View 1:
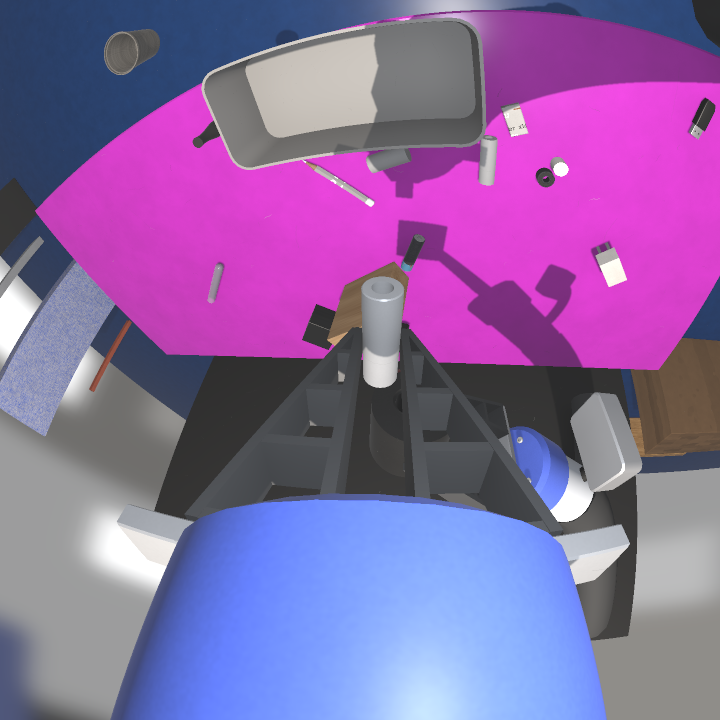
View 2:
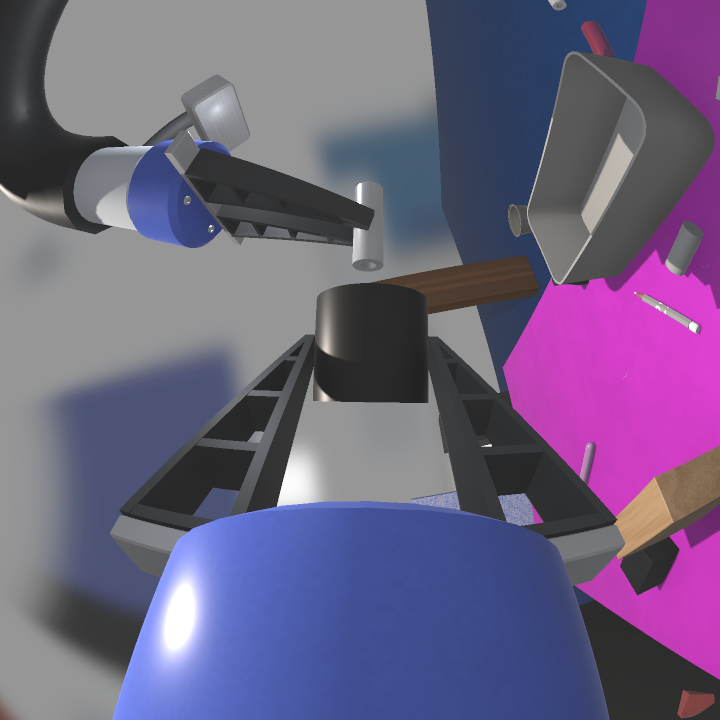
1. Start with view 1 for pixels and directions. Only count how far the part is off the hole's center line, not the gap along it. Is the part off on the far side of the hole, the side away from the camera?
No

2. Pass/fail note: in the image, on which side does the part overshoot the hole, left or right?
Left

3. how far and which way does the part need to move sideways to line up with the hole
17 mm right

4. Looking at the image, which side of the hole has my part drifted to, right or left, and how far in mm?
Left, 17 mm
